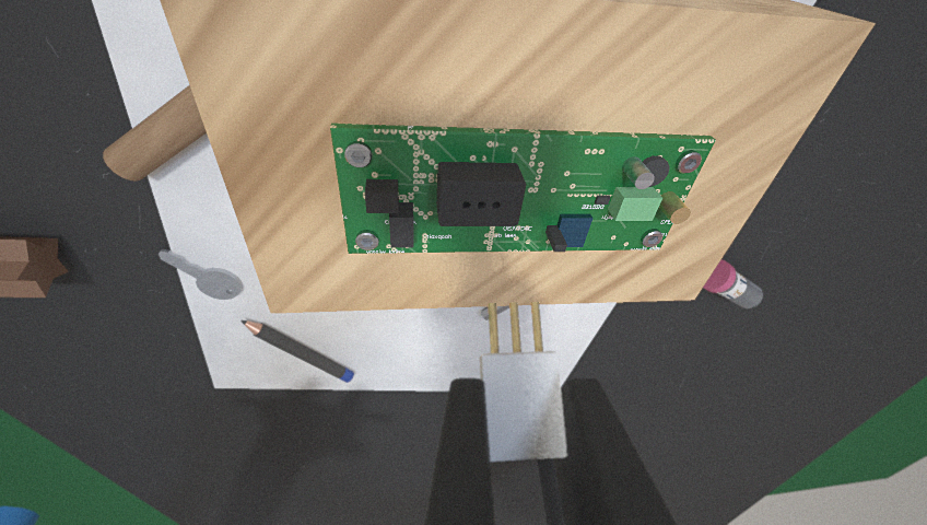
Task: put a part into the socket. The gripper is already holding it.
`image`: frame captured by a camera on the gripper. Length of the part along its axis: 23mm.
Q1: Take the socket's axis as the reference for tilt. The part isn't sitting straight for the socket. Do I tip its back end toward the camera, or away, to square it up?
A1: Toward
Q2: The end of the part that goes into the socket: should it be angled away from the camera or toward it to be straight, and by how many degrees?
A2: Away from the camera, 31°
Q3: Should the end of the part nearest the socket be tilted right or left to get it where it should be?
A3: left
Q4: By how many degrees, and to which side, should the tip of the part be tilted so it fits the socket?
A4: 11° to the left
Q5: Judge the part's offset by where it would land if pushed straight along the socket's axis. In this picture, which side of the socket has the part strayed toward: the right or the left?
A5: It has strayed toward the right.
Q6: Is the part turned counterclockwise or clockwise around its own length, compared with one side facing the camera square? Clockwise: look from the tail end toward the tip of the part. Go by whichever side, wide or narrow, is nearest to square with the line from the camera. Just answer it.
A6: Clockwise
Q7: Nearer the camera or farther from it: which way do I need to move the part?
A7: Farther from it.
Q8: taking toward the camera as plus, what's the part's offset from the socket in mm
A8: +3.7 mm
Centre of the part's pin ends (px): (513, 303)
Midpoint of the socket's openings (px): (481, 205)
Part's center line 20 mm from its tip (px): (522, 435)
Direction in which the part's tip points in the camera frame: [-0.04, -0.96, 0.27]
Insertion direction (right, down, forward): [-0.12, -0.67, 0.74]
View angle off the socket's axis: 35°
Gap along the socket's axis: 33.8 mm
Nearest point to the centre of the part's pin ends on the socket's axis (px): (510, 318)
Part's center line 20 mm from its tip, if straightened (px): (545, 420)
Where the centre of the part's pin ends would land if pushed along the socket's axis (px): (483, 191)
